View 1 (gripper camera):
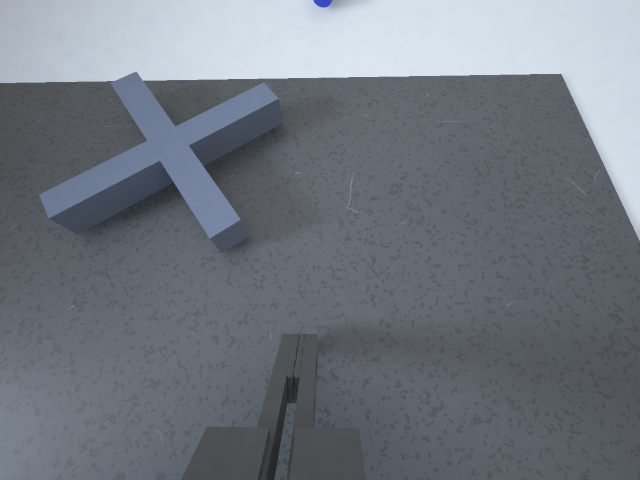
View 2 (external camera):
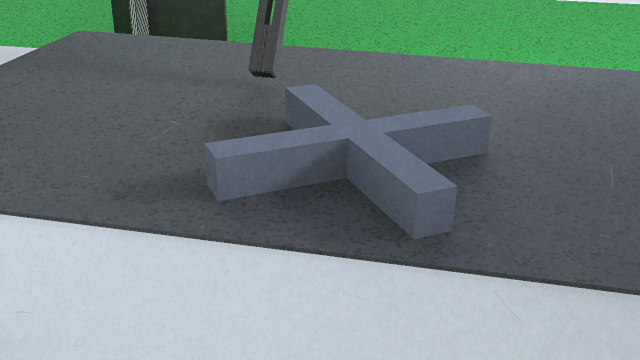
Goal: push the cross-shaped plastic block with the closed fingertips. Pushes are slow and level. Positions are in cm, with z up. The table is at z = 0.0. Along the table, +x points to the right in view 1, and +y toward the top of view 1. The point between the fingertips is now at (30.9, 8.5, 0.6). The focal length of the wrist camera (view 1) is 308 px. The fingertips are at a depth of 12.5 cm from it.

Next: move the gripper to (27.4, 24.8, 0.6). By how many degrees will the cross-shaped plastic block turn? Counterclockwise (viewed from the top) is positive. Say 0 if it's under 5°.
30
